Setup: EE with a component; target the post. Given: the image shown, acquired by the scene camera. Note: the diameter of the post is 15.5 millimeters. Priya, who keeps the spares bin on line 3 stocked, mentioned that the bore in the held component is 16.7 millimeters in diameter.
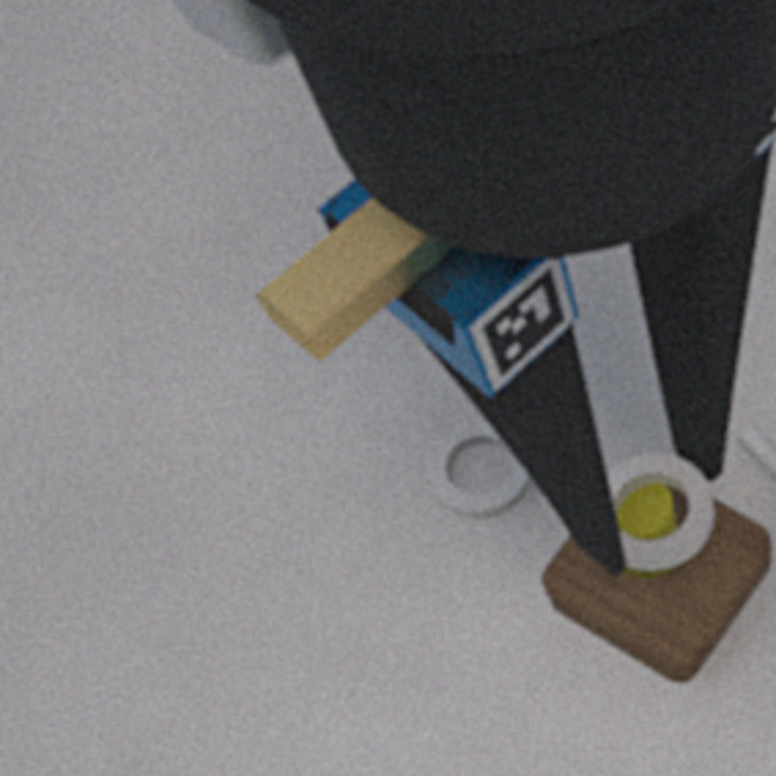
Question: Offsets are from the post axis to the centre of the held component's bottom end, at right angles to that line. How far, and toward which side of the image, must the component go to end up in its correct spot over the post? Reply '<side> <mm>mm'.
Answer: left 3.0mm

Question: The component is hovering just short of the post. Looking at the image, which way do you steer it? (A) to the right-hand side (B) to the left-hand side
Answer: B

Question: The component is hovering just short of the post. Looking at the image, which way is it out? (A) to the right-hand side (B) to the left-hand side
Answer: A

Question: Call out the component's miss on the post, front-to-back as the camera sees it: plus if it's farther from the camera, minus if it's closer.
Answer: -4.5 mm

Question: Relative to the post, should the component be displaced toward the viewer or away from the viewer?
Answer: Away from the viewer

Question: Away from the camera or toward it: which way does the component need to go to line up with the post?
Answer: away
